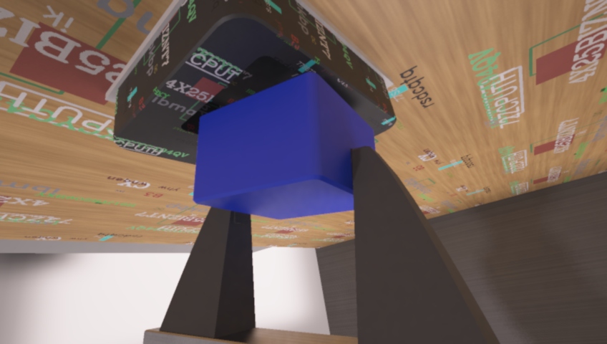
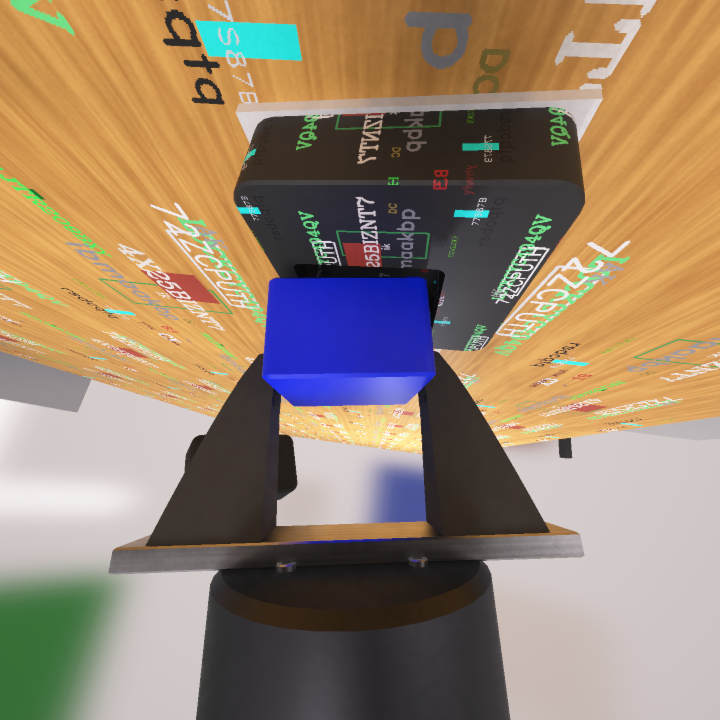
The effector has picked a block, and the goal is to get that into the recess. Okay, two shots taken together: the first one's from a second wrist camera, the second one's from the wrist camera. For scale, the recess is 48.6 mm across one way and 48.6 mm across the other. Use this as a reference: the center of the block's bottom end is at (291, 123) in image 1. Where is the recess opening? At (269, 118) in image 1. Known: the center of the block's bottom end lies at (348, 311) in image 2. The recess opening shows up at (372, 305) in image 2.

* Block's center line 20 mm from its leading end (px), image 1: (292, 174)
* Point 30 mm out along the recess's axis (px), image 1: (279, 191)
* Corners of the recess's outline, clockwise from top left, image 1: (177, 128), (264, 52), (354, 109), (272, 156)
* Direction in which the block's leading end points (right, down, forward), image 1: [-0.02, -0.95, 0.30]
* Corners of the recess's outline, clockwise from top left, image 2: (290, 263), (446, 269), (430, 336), (324, 328)
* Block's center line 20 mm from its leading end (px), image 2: (349, 363)
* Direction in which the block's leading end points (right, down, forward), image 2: [-0.02, -0.95, 0.30]
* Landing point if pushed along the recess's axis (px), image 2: (350, 299)
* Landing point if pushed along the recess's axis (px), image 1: (289, 111)

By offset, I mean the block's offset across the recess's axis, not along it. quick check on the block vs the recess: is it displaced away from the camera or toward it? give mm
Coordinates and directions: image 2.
toward the camera, 1.9 mm

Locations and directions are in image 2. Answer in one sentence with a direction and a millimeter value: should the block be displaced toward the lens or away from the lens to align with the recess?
It should be displaced 1.9 mm away from the lens.

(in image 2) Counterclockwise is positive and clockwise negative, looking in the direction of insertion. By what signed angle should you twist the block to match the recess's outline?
+8.4°
